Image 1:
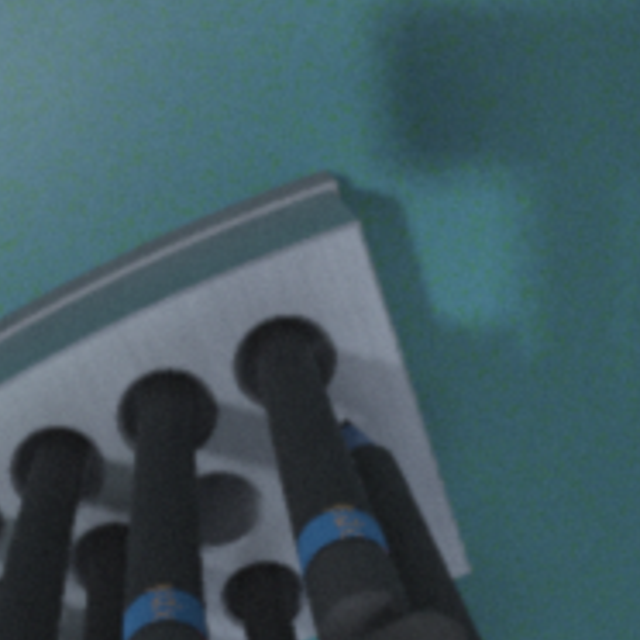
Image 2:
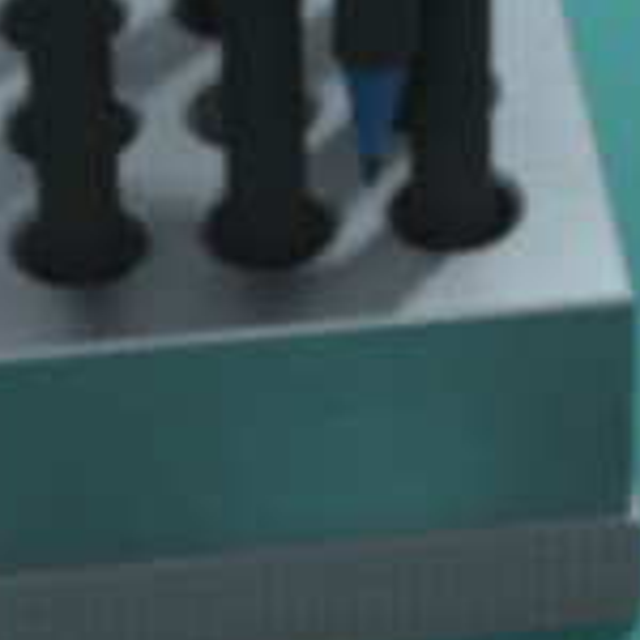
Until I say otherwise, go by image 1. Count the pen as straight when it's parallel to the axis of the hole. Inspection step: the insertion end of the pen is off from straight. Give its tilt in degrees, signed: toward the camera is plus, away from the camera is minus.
-2°
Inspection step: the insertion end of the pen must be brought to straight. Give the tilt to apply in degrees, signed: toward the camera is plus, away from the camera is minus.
2°
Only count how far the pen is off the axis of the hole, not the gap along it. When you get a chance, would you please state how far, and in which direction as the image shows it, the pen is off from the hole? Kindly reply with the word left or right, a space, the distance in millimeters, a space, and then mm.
right 28 mm
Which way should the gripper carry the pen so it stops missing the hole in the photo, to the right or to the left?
It should carry it to the left.
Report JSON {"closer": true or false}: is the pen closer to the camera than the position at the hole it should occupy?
{"closer": true}
